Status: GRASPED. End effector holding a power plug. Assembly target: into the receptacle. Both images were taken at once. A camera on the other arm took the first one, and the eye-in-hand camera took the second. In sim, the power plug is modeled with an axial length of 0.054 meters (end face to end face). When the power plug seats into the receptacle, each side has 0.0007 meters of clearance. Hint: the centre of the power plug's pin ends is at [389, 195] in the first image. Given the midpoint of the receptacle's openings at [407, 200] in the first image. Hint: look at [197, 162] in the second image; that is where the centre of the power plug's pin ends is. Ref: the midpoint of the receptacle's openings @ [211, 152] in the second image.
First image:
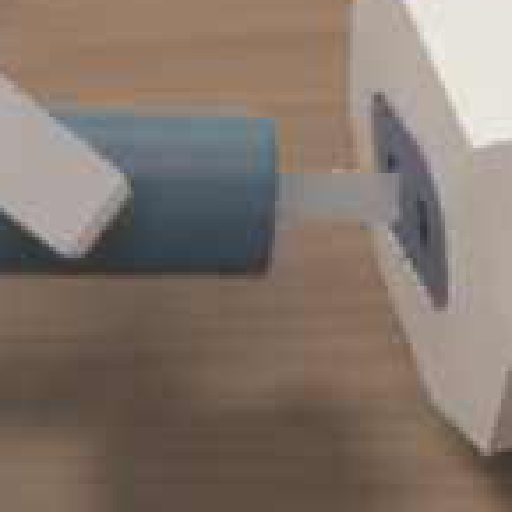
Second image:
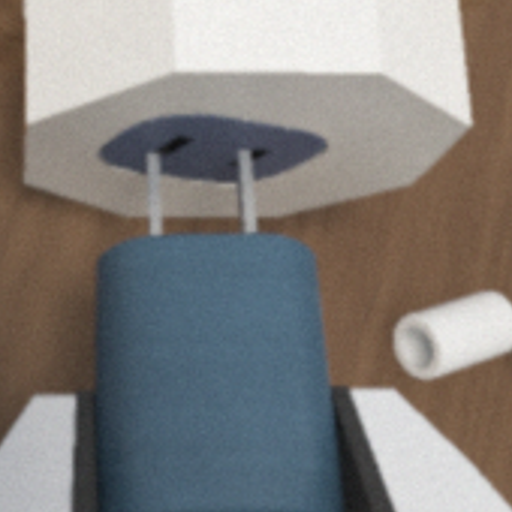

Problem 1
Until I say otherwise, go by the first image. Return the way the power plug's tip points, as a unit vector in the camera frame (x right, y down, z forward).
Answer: [0.96, 0.01, 0.28]
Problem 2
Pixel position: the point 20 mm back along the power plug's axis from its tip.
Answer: [242, 192]
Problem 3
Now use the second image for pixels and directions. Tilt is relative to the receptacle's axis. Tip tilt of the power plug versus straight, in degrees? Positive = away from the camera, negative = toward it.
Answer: +14°
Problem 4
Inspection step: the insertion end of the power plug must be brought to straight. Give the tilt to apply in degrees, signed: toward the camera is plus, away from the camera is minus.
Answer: 14°
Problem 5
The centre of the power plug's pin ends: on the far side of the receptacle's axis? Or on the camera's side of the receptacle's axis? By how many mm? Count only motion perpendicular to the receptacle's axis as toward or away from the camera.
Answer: 1.1 mm to the camera's side
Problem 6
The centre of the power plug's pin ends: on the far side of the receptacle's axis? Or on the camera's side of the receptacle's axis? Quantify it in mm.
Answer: 1.1 mm to the camera's side
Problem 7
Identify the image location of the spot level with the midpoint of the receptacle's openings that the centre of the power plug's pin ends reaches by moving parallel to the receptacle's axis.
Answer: [197, 150]
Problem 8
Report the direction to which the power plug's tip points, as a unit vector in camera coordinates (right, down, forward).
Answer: [0.01, -0.87, 0.50]
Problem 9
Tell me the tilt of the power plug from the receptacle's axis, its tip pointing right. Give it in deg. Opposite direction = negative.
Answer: -1
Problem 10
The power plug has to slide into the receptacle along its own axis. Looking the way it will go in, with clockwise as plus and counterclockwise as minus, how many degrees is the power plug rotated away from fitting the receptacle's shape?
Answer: -28°
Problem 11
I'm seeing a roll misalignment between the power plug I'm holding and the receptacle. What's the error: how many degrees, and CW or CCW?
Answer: 28° CCW
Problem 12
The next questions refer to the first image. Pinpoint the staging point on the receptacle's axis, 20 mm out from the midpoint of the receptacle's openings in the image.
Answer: [263, 235]
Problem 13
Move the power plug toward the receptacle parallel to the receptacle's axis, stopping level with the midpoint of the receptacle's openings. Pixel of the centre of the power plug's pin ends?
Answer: [402, 192]
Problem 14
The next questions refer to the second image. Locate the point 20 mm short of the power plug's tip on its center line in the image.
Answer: [204, 287]
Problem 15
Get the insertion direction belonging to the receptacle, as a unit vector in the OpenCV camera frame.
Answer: [-0.01, -0.96, 0.27]
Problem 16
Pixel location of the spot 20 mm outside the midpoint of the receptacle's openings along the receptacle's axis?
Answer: [218, 288]
